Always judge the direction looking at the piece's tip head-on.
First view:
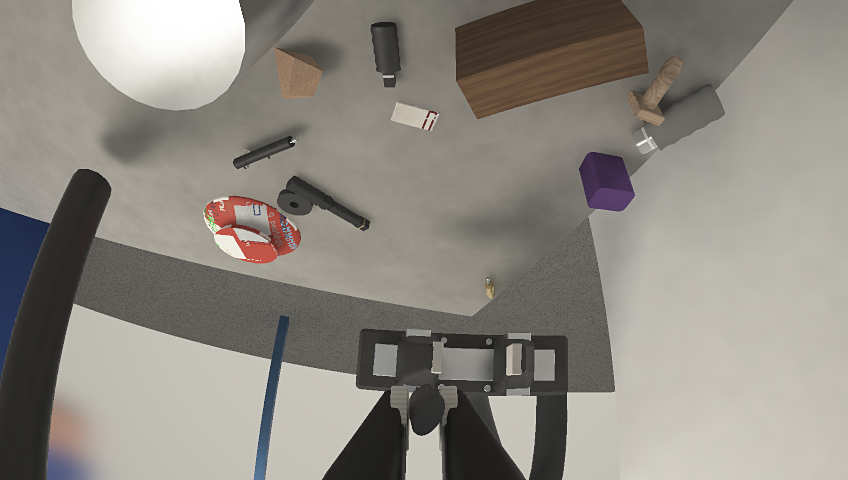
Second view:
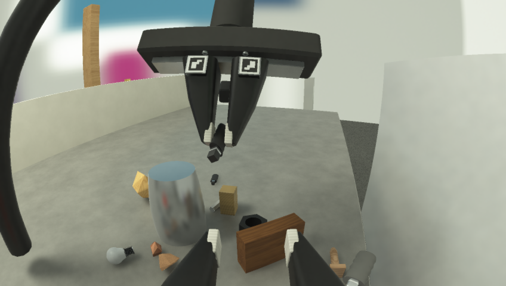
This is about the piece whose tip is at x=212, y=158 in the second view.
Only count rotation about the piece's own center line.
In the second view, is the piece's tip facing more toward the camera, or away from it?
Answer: toward
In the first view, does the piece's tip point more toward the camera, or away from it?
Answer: away
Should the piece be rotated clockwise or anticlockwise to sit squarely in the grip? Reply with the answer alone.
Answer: clockwise
